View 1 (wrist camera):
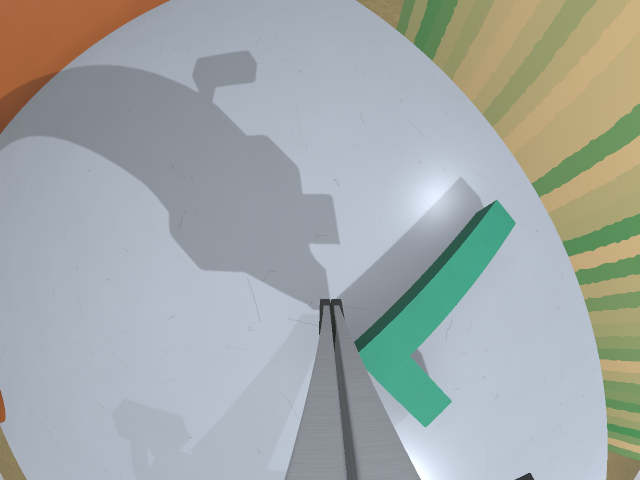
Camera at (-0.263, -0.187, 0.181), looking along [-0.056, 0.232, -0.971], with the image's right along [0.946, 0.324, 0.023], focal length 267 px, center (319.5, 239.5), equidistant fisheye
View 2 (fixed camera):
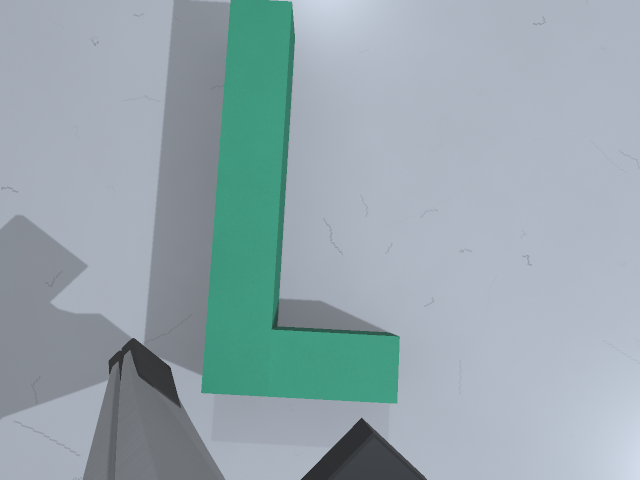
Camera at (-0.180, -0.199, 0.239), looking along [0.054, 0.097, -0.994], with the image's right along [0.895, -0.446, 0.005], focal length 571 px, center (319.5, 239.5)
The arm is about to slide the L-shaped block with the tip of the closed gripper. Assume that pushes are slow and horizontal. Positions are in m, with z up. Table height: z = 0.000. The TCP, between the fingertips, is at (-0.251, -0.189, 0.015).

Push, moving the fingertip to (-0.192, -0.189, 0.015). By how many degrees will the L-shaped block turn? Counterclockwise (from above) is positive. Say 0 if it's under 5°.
24

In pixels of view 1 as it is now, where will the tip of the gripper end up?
(416, 338)

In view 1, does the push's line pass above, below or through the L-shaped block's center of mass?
Below it

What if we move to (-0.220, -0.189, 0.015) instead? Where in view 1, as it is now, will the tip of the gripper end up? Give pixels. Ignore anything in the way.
(377, 328)

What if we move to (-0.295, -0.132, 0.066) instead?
(288, 171)
